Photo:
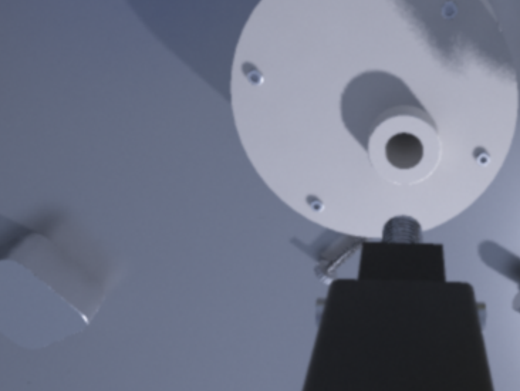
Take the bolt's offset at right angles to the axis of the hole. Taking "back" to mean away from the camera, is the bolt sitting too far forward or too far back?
too far back

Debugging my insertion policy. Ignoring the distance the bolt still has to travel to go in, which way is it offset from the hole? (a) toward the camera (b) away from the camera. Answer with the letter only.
b

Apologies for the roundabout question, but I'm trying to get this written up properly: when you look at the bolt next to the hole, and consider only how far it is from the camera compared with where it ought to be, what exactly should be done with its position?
Move it closer to the camera
